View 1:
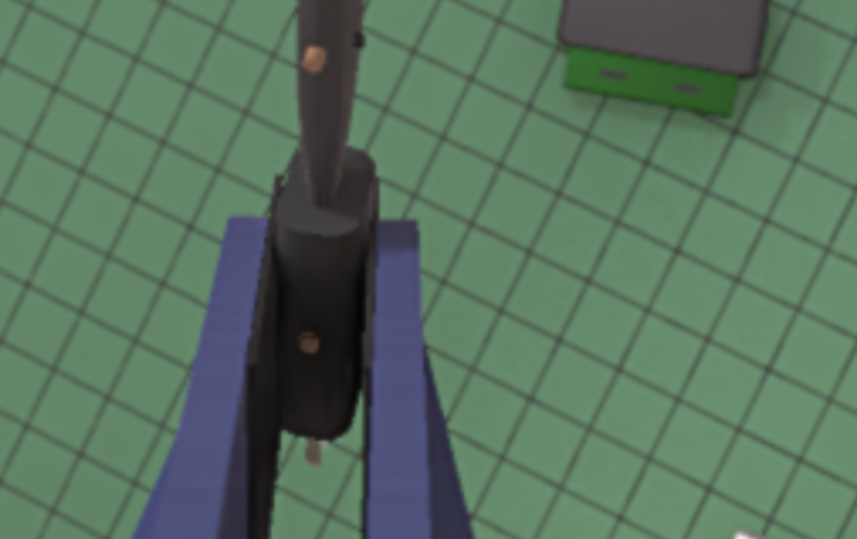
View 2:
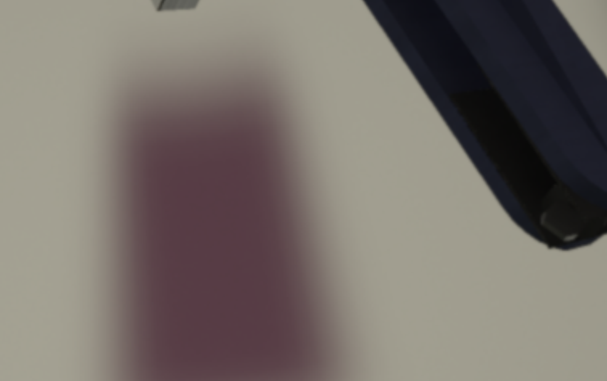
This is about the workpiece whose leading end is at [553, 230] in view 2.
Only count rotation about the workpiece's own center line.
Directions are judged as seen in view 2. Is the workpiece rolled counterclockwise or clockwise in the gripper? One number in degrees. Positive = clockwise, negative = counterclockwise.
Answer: -10

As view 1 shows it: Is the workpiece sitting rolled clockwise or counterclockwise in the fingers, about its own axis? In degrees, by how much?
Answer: 10 degrees clockwise

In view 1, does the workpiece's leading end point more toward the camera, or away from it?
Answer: Away

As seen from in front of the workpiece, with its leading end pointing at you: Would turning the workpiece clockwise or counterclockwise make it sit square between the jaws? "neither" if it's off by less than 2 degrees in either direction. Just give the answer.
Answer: Clockwise

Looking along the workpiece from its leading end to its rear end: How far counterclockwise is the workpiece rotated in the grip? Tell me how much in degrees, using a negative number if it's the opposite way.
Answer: 10
